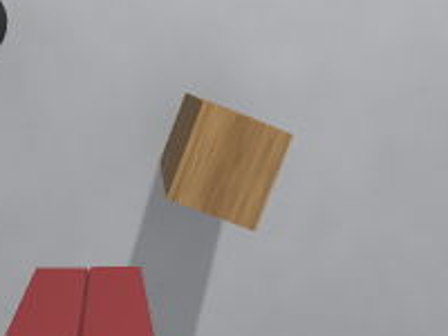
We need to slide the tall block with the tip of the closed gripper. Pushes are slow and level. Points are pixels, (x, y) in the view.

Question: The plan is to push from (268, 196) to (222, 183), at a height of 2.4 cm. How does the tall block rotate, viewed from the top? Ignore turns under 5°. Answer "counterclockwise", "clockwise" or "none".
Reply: clockwise
